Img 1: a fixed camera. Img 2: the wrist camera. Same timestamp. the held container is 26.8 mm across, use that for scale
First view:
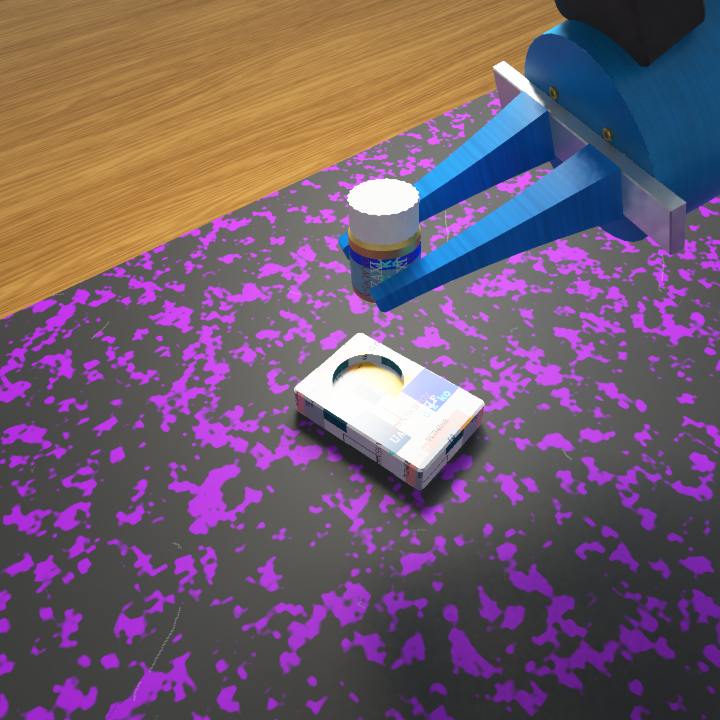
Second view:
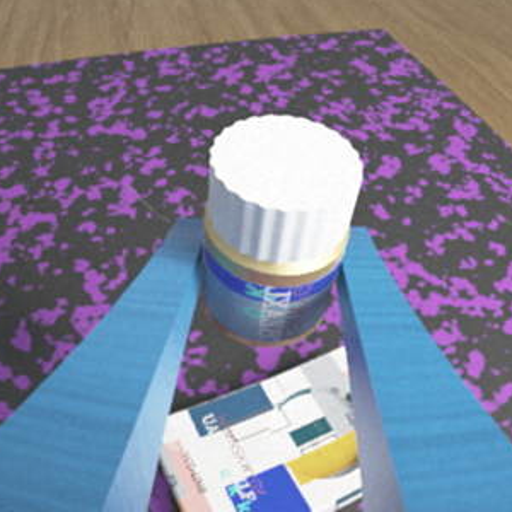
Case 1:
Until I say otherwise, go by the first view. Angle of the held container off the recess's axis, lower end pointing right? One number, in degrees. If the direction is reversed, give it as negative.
+2
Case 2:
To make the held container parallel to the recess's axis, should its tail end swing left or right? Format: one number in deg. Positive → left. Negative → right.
-2
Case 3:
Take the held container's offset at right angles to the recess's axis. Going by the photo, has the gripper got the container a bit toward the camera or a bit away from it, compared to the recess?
A bit toward the camera, 19.9 mm.
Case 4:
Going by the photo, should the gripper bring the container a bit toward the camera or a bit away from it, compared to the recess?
A bit away from the camera, 19.9 mm.
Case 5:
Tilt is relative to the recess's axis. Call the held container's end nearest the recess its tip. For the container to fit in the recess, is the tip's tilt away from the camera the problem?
No
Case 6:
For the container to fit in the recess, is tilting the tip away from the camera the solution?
Yes
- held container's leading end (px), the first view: [386, 287]
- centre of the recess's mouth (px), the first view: [368, 380]
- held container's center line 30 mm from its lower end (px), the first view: [383, 220]
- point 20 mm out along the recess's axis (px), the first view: [367, 351]
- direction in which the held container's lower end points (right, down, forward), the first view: [0.05, 0.73, 0.68]
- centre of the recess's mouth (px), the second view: [323, 431]
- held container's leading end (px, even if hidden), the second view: [263, 300]
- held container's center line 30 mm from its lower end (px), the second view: [280, 201]
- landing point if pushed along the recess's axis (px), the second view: [258, 429]
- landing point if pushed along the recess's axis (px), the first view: [385, 411]
